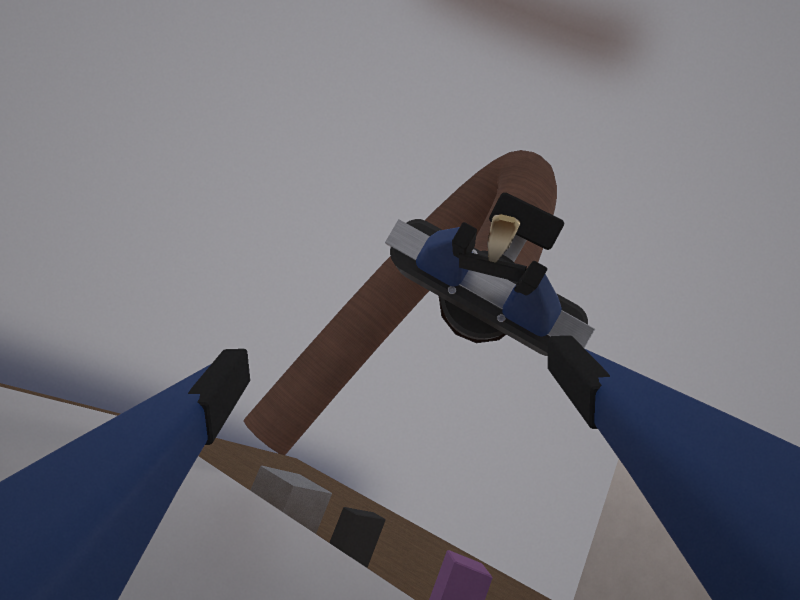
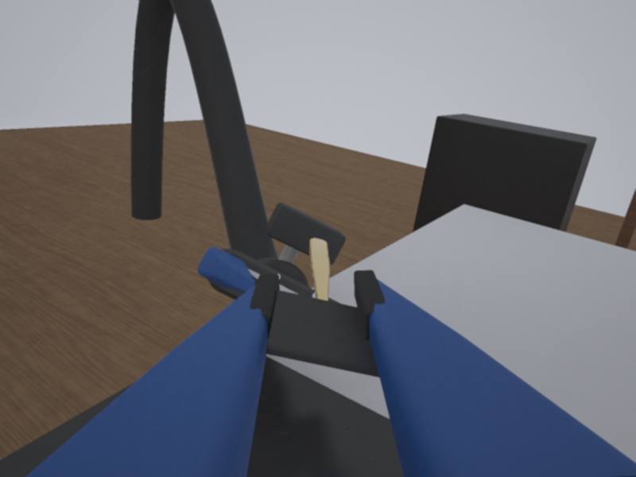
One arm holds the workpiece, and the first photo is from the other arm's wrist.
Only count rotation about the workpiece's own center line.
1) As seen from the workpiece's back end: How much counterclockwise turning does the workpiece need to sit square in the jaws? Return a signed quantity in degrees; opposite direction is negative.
15.5
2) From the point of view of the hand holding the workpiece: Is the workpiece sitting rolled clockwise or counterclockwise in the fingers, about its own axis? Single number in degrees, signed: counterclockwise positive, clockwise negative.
-15.5
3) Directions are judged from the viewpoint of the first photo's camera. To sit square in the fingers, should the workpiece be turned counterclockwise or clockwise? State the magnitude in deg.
Clockwise, 15.5°
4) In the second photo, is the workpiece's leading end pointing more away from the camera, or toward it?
Away
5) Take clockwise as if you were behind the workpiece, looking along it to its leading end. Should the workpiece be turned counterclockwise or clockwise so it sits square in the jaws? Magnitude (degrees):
Counterclockwise, 15.5°
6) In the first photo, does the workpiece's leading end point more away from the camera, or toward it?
Toward
